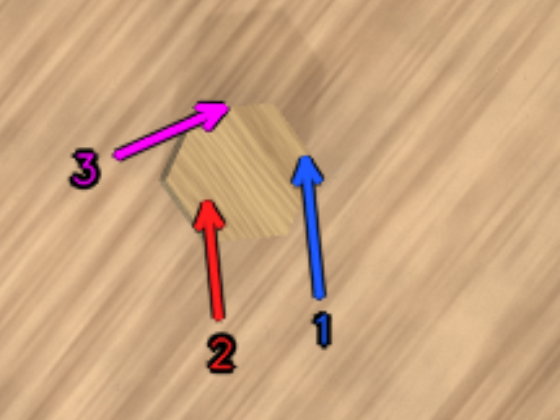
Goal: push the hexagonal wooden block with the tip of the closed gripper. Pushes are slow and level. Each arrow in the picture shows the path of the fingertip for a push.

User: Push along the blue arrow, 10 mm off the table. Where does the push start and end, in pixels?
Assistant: From (319, 295) to (305, 160)

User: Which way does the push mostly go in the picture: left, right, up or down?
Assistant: up

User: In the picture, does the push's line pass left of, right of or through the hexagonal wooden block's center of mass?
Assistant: Right of it

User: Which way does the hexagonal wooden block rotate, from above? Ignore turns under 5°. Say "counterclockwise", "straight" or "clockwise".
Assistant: counterclockwise
